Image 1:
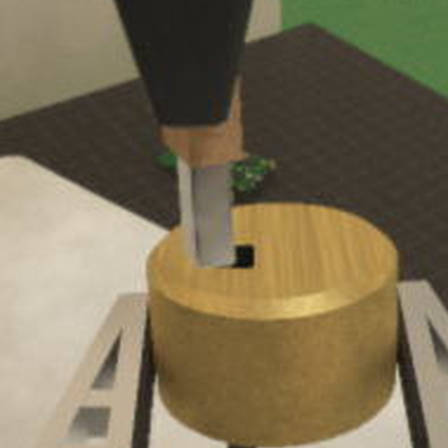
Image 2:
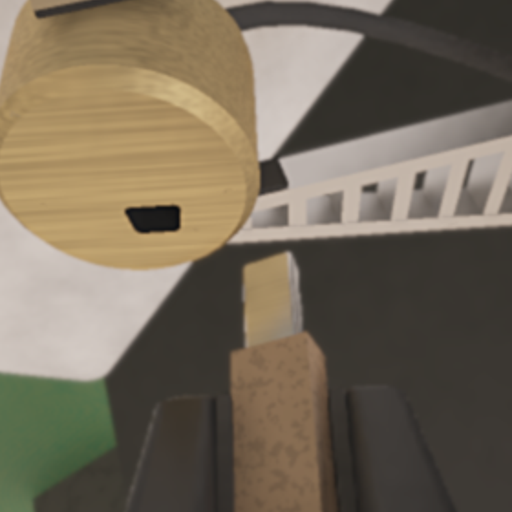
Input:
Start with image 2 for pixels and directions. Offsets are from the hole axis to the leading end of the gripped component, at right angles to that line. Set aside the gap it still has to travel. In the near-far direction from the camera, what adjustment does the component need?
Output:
Move it nearer the camera.
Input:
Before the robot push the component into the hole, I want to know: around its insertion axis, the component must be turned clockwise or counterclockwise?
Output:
Clockwise
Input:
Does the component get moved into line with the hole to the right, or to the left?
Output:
left
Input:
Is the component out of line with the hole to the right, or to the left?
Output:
right
